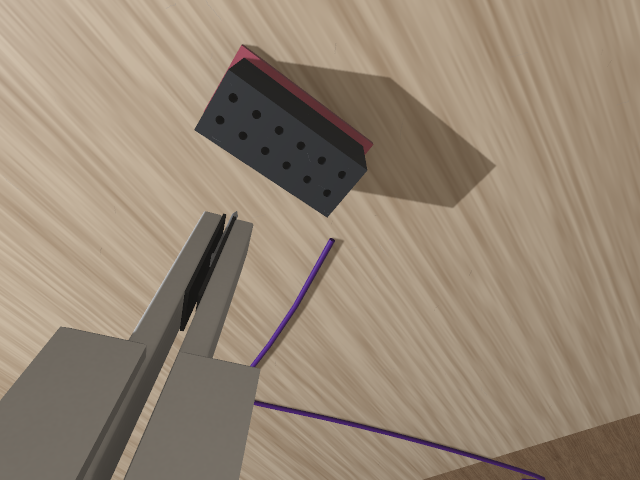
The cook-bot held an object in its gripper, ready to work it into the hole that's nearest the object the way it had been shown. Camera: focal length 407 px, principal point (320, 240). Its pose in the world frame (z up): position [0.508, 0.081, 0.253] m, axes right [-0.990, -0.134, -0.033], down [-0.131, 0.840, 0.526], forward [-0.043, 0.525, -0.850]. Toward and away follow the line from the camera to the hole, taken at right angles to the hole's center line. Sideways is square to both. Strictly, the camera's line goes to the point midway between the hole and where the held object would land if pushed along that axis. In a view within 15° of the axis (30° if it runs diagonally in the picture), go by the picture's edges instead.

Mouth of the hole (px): (265, 150)
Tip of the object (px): (236, 211)
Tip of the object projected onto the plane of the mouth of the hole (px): (267, 142)
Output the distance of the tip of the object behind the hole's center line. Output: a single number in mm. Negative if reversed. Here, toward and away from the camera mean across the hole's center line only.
-4.5
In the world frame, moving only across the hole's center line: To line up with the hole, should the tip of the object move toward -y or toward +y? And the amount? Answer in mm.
4.6 mm +y
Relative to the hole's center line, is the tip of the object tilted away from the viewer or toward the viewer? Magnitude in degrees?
Can't tell exactly from this view: probably between 13° toward and 36° away. I'd look again from closer, or from another side.
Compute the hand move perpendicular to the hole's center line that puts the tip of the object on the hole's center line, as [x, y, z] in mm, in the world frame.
[0.7, 4.6, 0.0]
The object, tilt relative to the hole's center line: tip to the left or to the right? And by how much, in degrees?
Hard to tell from this view: somewhere between 38° left and 7° right. A closer look or another angle would help.
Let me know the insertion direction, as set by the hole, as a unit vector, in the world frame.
[0.00, 0.00, -1.00]
